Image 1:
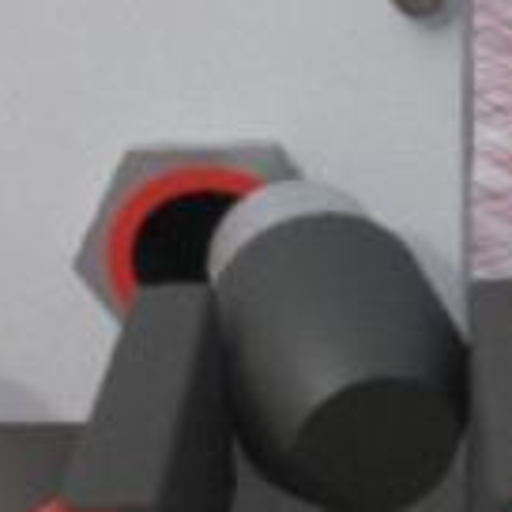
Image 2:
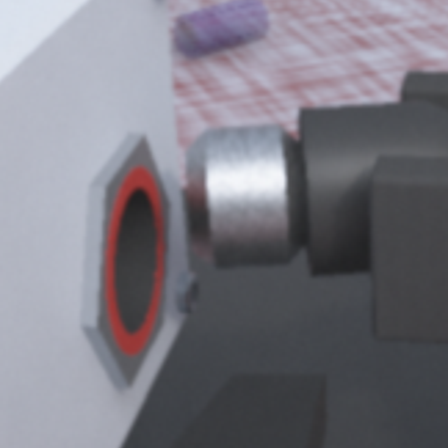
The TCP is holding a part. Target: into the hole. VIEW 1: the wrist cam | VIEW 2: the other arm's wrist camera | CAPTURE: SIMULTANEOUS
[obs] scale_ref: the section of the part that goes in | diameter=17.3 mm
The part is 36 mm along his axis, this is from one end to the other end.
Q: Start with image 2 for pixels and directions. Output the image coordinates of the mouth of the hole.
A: (136, 261)
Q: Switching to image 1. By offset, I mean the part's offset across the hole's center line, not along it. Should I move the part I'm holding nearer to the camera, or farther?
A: I should move it farther.
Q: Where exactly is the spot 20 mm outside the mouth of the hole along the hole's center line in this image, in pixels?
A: (186, 365)
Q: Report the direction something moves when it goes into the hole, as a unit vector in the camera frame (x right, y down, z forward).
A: [0.00, -0.51, 0.86]
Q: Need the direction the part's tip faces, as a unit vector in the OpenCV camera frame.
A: [-0.25, -0.49, 0.84]
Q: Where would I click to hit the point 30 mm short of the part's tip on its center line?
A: (358, 407)
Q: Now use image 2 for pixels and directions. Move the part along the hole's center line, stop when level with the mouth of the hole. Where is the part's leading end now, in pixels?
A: (154, 199)
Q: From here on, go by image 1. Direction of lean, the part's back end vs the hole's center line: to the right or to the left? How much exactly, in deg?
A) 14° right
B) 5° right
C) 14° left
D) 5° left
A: A
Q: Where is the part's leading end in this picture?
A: (290, 248)
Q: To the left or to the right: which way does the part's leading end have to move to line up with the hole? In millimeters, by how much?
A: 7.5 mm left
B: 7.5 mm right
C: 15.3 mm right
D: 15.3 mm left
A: A
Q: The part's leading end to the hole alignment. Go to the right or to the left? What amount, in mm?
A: Left, 7.5 mm
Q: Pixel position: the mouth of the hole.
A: (212, 264)
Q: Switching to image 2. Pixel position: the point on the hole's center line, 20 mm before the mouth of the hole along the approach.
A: (303, 270)
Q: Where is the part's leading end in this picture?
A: (189, 200)
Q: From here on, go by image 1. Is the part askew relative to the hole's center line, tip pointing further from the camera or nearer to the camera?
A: Further
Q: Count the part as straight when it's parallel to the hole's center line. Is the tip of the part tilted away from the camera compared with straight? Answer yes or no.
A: yes
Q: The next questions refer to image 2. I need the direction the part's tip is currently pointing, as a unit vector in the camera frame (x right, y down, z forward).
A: [-0.99, 0.07, -0.15]
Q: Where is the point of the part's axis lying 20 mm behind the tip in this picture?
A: (353, 189)
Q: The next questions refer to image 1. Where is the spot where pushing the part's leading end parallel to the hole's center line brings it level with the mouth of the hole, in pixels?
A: (293, 229)
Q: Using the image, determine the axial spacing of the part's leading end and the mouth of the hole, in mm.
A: 4.4 mm
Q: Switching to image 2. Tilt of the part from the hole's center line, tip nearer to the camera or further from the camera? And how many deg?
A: Nearer, 13°
